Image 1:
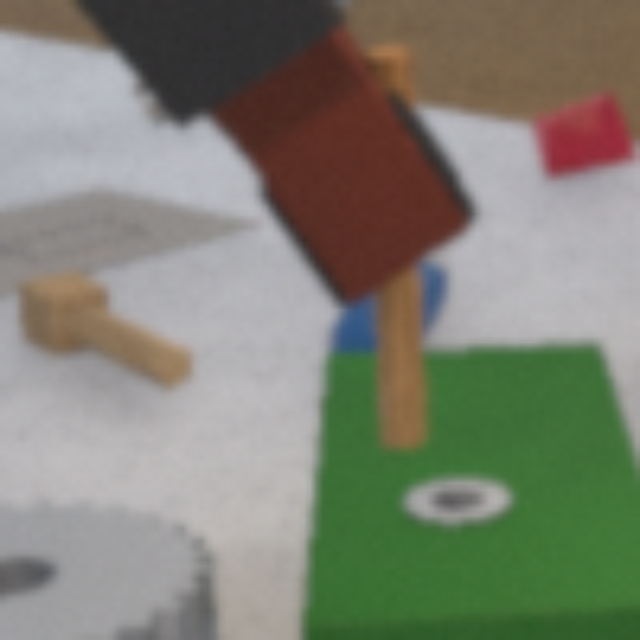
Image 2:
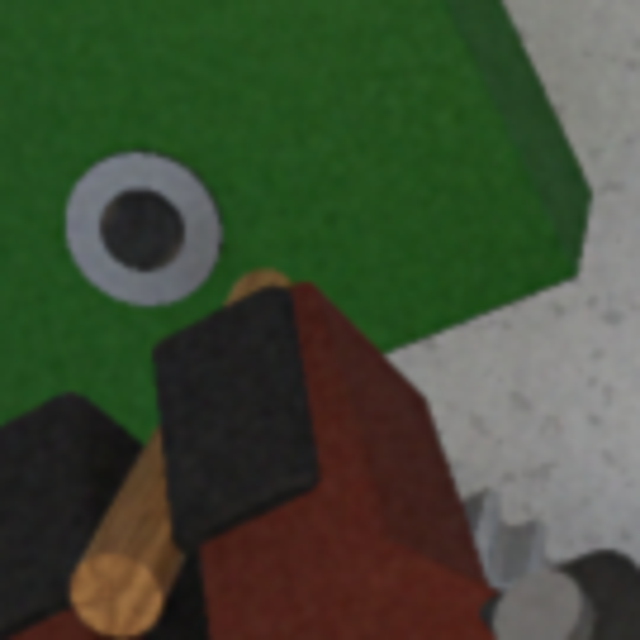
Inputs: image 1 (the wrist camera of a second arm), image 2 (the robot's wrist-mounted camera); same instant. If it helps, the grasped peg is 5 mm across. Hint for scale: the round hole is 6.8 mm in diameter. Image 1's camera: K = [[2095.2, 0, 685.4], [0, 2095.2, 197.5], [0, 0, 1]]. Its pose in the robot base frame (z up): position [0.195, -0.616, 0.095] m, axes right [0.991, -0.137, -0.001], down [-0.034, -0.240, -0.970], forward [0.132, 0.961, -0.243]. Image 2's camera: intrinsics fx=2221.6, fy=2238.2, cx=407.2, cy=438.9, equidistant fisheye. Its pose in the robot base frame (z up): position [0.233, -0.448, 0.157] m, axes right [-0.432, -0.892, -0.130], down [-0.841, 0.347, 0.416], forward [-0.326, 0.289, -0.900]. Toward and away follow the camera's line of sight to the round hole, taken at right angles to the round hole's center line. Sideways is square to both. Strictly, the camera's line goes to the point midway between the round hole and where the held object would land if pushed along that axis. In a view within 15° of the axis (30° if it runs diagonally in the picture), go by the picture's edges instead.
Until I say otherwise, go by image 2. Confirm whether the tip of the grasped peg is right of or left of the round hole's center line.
right
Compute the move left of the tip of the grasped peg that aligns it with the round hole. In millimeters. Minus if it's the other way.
10.6
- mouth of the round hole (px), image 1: x=457, y=499
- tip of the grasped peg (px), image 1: x=403, y=440
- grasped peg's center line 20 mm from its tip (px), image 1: x=396, y=265
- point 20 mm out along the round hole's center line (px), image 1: x=453, y=335
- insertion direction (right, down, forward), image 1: [0.00, 0.97, 0.24]
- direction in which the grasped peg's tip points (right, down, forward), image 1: [0.00, 0.97, 0.24]
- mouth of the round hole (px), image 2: x=142, y=230
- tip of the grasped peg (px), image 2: x=266, y=302
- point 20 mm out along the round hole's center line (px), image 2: x=72, y=327
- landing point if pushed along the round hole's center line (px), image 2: x=294, y=247
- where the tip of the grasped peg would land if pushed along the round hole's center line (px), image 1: x=406, y=537
